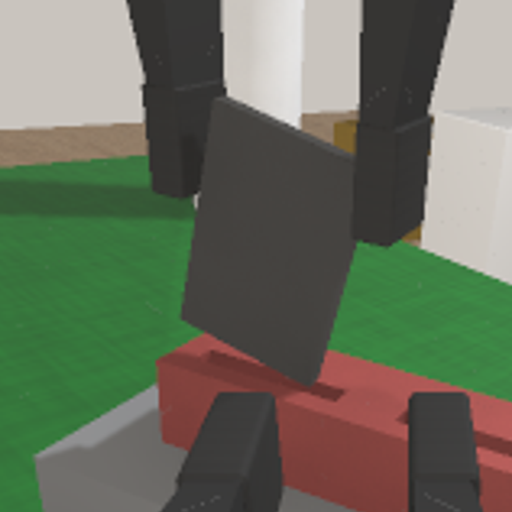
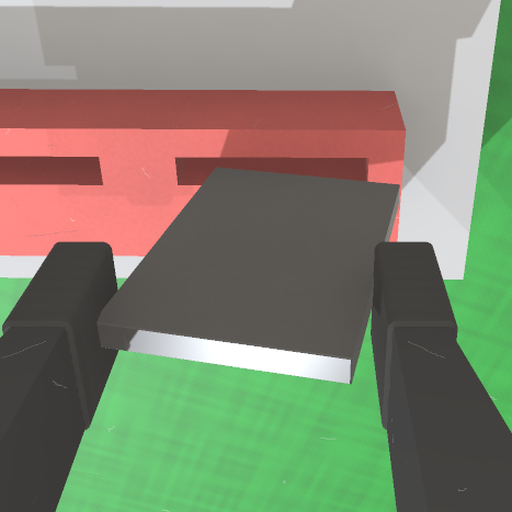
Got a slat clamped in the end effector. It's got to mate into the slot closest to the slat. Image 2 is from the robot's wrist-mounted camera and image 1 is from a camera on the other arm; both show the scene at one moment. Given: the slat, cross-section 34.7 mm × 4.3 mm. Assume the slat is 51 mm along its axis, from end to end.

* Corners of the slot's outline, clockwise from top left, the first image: [195, 358], [211, 349], [348, 391], [335, 402]
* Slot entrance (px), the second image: [272, 171]
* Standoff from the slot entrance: 4 mm

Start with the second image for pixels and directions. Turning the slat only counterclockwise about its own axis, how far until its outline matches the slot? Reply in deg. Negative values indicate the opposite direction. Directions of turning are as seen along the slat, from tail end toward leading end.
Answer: -0.3
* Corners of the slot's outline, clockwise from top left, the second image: [174, 157], [368, 157], [367, 186], [177, 185]
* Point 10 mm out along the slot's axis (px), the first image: [270, 334]
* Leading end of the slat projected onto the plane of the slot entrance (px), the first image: [248, 365]
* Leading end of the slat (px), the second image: [306, 185]
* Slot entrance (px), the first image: [270, 374]
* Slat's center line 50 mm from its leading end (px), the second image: [220, 350]
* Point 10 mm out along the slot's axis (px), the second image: [269, 195]

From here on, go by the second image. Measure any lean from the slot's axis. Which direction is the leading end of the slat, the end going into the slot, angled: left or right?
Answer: right

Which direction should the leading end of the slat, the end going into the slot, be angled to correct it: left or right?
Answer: left
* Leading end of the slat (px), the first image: [248, 350]
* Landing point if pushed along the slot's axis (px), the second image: [306, 176]
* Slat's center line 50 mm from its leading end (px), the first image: [295, 133]

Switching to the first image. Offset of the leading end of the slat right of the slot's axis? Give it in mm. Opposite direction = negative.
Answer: -5

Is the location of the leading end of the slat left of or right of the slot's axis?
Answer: Left
